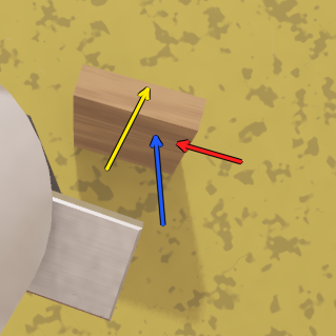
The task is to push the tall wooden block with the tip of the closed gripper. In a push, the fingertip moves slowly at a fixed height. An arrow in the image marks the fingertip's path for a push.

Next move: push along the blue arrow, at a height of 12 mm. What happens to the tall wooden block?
It slides, and turns counterclockwise by about 35° (seen from above).
